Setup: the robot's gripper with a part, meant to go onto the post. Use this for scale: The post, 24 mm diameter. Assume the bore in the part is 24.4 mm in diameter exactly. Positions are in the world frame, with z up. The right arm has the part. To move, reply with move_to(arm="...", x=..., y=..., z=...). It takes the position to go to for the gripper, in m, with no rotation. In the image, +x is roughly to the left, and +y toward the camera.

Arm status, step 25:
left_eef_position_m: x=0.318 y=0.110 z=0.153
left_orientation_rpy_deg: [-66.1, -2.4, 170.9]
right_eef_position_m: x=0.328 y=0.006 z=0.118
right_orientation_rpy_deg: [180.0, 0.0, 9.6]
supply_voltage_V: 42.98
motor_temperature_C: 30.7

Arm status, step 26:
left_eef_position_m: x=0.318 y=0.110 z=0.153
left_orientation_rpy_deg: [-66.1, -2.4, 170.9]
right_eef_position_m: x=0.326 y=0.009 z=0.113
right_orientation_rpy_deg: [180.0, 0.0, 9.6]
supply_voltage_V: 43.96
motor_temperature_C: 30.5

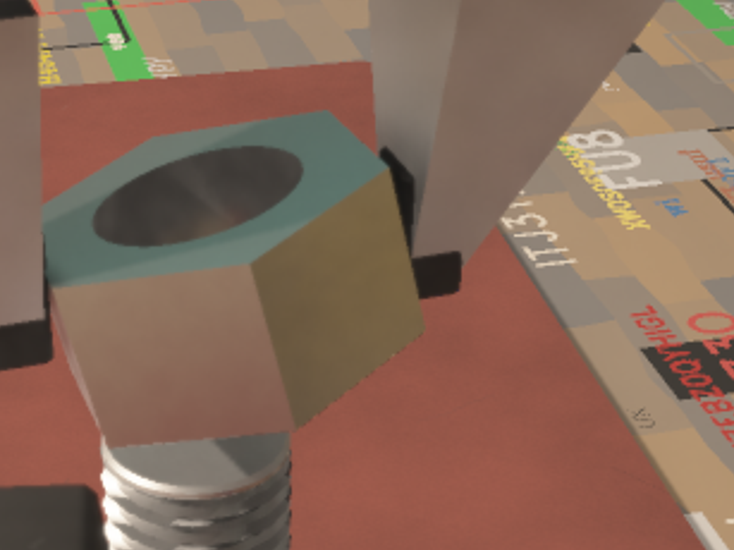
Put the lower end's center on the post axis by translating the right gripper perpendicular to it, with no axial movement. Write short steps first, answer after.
Now at x=0.326 y=0.009 z=0.113
Move by x=0.006 y=-0.001 z=0.000
x: 0.326 + 0.006 = 0.332
y: 0.009 - 0.001 = 0.008
z: 0.113 + 0.000 = 0.113
So: move_to(arm="right", x=0.332, y=0.008, z=0.113)
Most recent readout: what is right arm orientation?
[180.0, 0.0, 9.6]
